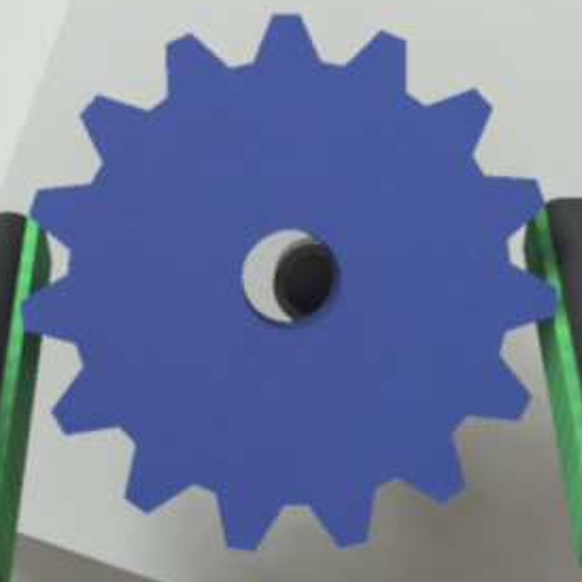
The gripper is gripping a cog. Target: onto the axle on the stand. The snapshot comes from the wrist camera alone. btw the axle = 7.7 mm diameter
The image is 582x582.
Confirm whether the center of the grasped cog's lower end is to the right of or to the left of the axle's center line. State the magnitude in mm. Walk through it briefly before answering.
Leading end at (288, 275), axle at (314, 285)
Gap along the axis ≈ 5.0 mm
Pushed straight on, it lands at (288, 272)
Its miss has a component of 26.3 px left
Scale that way ≈ 10.87 px/mm
Offset = 26.3 / 10.87 = 2.4 mm
Final answer: Left, 2.4 mm

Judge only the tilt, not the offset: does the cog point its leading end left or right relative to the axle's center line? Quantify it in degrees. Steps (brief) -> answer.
Leading end at (288, 275)
10 mm back along its center line: (291, 279)
If it were straight, that would be at (288, 283)
The difference has a component of 3.0 px right
At about 12.24 px/mm, that's 3.0 / 12.24 = 0.2 mm
Its back end leans asin(0.2 / 10) = 1° that way, so its leading end points left
Final answer: Left, 1°

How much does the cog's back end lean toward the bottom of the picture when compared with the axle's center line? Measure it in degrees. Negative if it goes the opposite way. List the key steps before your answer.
Leading end at (288, 275)
10 mm back along its center line: (291, 279)
If it were straight, that would be at (288, 283)
The difference has a component of 3.7 px toward the top of the picture
At about 12.28 px/mm, that's 3.7 / 12.28 = 0.3 mm
Its back end leans asin(0.3 / 10) = 2° that way, so its leading end points toward the bottom of the picture
Final answer: -2

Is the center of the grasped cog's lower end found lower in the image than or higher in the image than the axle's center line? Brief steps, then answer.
Leading end at (288, 275), axle at (314, 285)
Gap along the axis ≈ 5.0 mm
Pushed straight on, it lands at (288, 272)
Its miss has a component of 13.5 px toward the top of the picture
Scale that way ≈ 10.9 px/mm
Offset = 13.5 / 10.9 = 1.2 mm
Final answer: Higher

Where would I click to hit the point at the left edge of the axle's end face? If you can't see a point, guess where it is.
(283, 285)

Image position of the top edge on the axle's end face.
(314, 254)

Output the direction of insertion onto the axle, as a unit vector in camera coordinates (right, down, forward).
[-0.04, 0.04, 1.00]

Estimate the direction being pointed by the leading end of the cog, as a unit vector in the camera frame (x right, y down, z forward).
[-0.06, 0.07, 1.00]

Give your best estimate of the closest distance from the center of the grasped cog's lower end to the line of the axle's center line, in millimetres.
2.7 mm
